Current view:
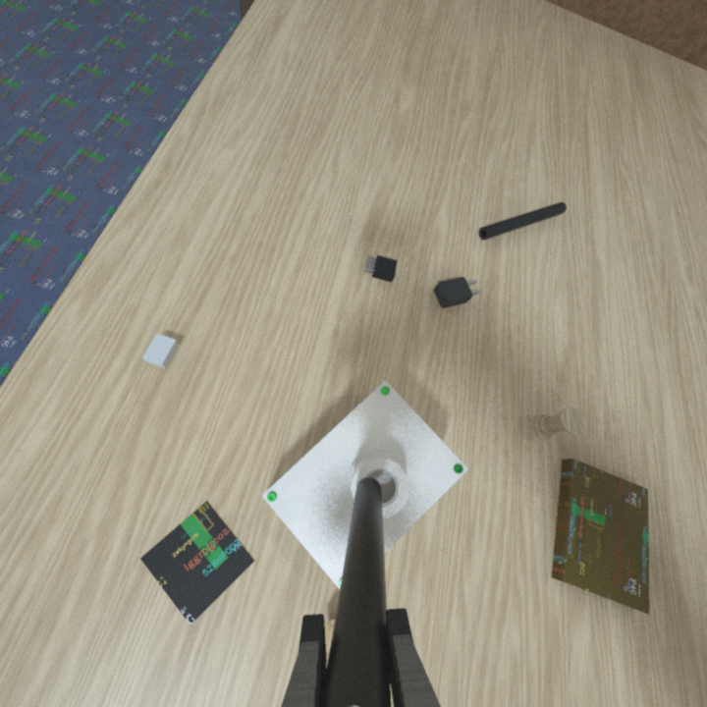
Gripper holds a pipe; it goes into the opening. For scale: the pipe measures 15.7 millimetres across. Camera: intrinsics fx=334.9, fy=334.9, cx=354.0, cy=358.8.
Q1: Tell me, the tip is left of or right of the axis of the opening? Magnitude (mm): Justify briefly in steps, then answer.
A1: Tip at [368, 490], opening at [380, 487]
Gap along the axis ≈ 2.5 mm
Pushed straight in, it lands at [368, 489]
Its miss has a component of 11.7 px left
Scale that way ≈ 1.61 px/mm
Offset = 11.7 / 1.61 = 7.3 mm
Final answer: 7.3 mm left
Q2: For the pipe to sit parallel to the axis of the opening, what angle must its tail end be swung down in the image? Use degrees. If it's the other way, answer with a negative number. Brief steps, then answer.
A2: Tip at [368, 490]
50 mm back along its center line: [366, 529]
If it were straight, that would be at [372, 515]
The difference has a component of 14.4 px down in the image
At about 2.28 px/mm, that's 14.4 / 2.28 = 6.3 mm
Its tail end leans asin(6.3 / 50) = 7° that way, so its tip points up in the image
Final answer: -7
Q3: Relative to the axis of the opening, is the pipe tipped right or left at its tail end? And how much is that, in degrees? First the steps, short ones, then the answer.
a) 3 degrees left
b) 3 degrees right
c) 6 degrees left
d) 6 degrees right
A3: Tip at [368, 490]
50 mm back along its center line: [366, 529]
If it were straight, that would be at [372, 515]
The difference has a component of 5.8 px left
At about 2.14 px/mm, that's 5.8 / 2.14 = 2.7 mm
Its tail end leans asin(2.7 / 50) = 3° that way, so its tip points right
Final answer: a
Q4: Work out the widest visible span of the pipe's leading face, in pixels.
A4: 26
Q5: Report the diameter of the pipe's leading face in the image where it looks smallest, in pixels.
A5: 25
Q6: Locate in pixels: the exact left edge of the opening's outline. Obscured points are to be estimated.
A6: [364, 487]
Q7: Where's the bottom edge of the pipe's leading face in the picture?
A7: [368, 503]
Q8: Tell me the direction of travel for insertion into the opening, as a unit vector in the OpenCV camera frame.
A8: [0.01, 0.15, 0.99]
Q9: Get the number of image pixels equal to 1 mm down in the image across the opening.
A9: 1.7
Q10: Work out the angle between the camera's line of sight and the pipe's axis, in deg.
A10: 20
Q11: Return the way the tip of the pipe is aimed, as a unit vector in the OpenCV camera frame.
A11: [0.06, 0.02, 1.00]
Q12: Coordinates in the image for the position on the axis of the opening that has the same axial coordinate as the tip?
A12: [380, 488]
